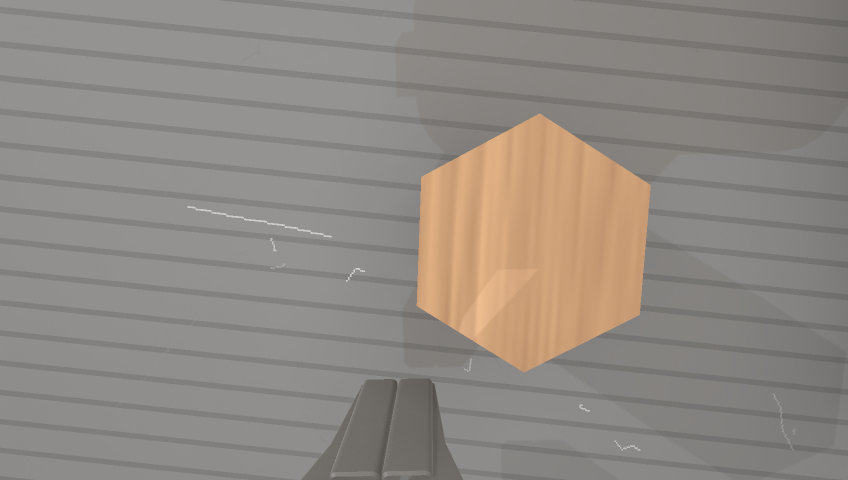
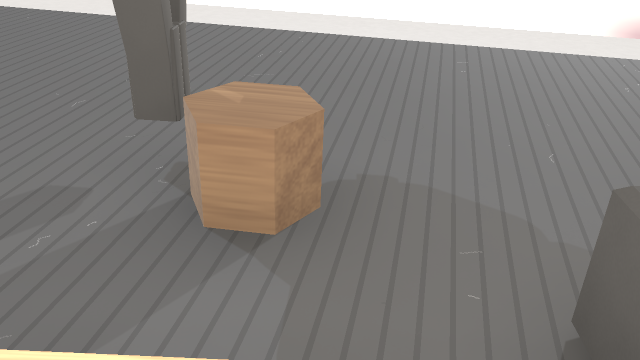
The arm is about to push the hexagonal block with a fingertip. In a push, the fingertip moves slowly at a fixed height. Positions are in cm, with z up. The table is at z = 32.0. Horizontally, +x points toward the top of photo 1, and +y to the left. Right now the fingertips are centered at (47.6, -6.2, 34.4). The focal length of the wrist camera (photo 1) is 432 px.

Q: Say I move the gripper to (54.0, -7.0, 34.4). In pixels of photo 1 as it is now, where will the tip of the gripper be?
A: (429, 173)

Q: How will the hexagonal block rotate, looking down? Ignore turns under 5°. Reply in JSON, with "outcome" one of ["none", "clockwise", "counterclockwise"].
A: {"outcome": "clockwise"}
